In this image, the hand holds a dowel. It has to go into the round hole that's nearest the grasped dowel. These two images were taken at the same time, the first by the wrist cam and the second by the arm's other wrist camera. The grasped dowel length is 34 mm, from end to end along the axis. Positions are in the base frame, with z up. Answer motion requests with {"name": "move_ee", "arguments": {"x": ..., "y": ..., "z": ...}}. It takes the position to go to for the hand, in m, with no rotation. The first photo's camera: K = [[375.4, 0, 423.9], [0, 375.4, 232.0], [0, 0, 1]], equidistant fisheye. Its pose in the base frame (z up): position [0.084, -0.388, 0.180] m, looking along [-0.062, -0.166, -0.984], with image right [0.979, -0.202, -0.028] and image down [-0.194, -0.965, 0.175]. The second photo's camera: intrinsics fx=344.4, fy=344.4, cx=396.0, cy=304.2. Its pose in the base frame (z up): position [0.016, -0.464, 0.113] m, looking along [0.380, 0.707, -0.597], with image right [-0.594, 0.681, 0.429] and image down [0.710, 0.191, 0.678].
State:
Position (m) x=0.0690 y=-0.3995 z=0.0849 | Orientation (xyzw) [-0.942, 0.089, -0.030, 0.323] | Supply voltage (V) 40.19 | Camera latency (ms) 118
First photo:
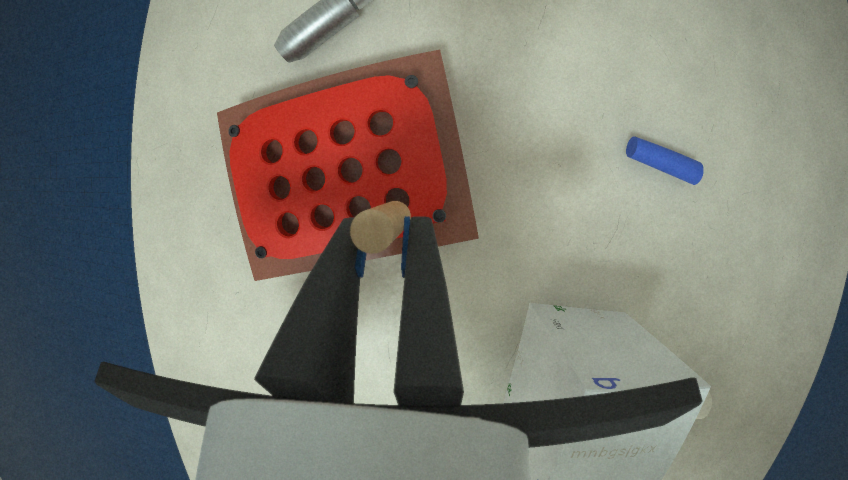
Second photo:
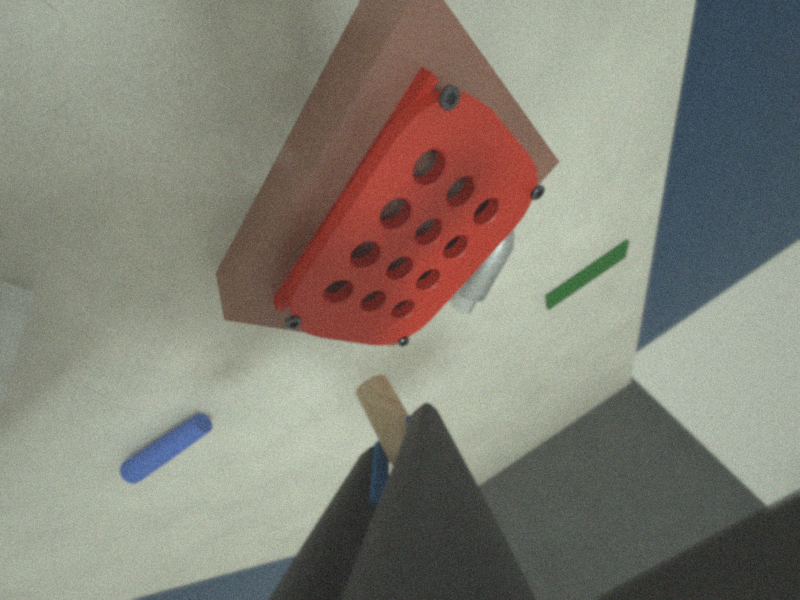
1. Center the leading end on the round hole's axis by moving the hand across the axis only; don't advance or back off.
{"name": "move_ee", "arguments": {"x": 0.0662, "y": -0.3975, "z": 0.0849}}
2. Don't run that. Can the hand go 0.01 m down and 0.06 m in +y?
{"name": "move_ee", "arguments": {"x": 0.0690, "y": -0.3395, "z": 0.0749}}
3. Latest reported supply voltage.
40.19 V
